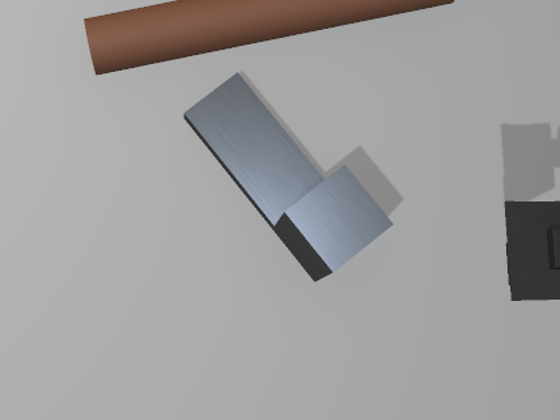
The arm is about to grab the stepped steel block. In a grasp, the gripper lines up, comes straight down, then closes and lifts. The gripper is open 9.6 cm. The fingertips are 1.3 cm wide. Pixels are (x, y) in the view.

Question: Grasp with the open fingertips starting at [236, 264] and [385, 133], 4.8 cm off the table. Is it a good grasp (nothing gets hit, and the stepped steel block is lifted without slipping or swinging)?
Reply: Yes
